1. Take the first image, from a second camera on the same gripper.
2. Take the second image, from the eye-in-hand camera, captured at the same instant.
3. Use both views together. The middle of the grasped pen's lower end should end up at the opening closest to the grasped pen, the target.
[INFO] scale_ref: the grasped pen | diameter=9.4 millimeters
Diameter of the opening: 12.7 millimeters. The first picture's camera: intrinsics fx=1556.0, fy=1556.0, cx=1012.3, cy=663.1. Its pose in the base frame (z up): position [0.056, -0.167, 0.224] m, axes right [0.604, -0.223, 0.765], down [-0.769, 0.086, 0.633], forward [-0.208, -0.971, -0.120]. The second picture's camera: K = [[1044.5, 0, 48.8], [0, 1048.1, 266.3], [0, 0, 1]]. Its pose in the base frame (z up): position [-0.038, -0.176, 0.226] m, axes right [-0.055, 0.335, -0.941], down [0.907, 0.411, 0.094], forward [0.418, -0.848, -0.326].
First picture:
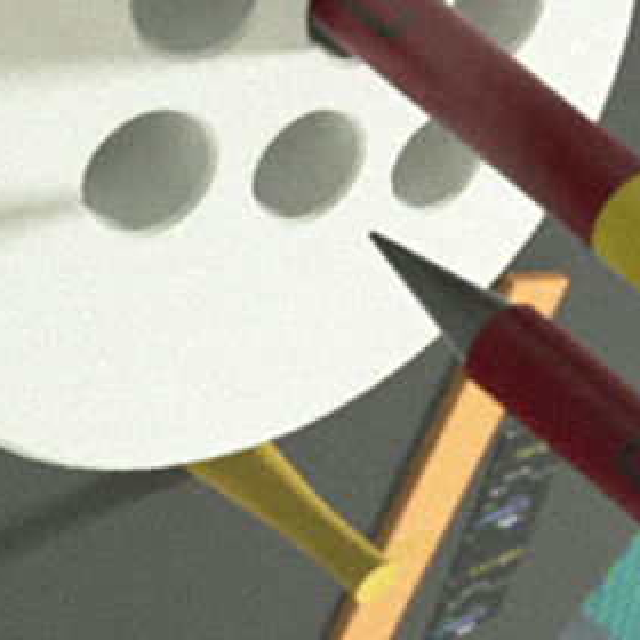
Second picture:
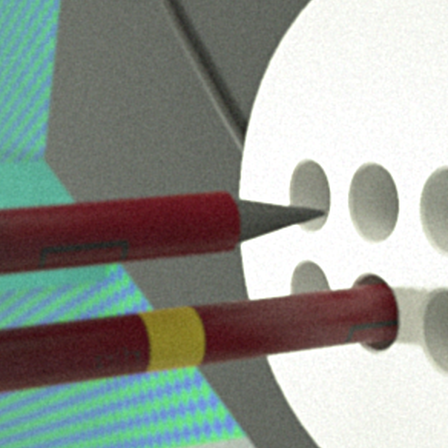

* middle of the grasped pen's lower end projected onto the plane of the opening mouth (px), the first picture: (289, 165)

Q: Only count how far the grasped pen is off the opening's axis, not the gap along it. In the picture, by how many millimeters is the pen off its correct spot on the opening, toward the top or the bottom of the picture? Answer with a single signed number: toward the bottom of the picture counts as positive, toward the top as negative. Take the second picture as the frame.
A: +0.9 mm

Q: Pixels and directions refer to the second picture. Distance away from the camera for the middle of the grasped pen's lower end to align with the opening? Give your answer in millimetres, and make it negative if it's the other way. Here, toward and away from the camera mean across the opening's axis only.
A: 2.7
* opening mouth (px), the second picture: (372, 203)
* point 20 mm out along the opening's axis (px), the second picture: (264, 212)
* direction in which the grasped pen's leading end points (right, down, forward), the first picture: [-0.76, -0.63, 0.12]
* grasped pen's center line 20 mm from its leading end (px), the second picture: (208, 223)
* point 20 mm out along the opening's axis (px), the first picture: (456, 291)
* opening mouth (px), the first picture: (310, 168)
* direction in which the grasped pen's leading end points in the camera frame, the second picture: [0.94, -0.09, 0.33]
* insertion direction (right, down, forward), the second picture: [0.94, -0.09, 0.33]
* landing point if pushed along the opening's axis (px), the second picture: (383, 207)
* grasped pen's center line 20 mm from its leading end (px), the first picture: (522, 360)
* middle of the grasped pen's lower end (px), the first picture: (371, 233)
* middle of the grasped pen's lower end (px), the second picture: (323, 213)
